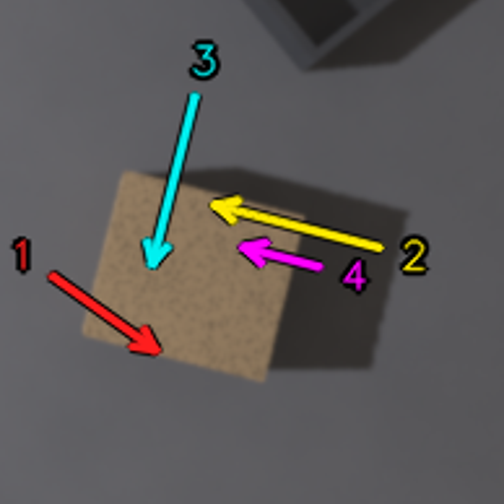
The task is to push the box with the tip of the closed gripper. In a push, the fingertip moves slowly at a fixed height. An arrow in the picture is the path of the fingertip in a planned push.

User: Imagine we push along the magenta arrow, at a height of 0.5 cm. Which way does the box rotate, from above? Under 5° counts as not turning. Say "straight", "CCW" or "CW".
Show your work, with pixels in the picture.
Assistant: The push goes from (319, 266) to (243, 247).
In the picture, it goes mostly left.
The center of mass is at (189, 273).
The push's line passes above the center of mass.
Pushing left, above the center of mass, turns it counterclockwise.
Answer: CCW
